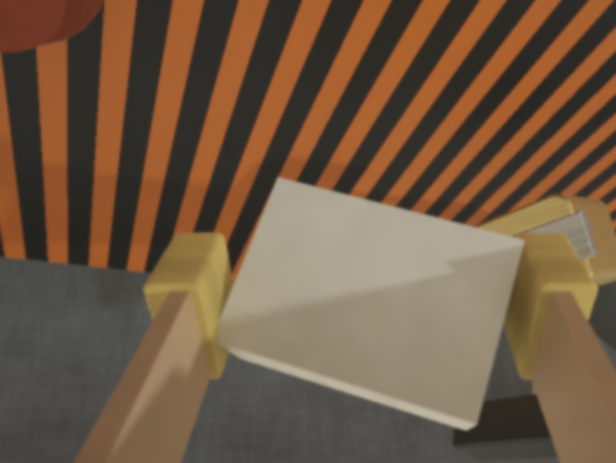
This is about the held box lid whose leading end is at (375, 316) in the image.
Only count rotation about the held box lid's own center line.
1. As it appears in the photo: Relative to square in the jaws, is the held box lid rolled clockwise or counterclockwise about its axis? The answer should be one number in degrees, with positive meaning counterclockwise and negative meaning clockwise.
-17.9
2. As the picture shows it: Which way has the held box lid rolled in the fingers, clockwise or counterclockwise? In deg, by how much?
Clockwise, 17.9°
